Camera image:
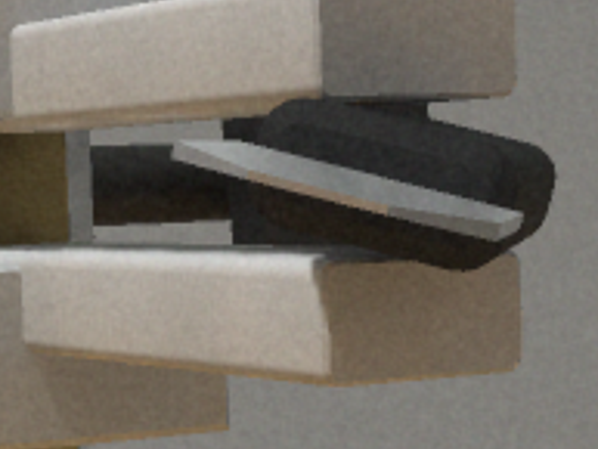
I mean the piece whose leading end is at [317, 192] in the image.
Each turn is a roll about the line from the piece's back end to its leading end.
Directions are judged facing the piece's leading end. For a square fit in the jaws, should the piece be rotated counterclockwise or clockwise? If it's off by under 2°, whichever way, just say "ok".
Counterclockwise

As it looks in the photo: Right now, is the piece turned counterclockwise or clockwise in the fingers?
Clockwise

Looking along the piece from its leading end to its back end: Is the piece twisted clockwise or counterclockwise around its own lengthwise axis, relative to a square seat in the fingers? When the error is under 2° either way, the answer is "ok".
Clockwise

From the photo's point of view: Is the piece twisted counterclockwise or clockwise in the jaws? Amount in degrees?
Clockwise, 16°
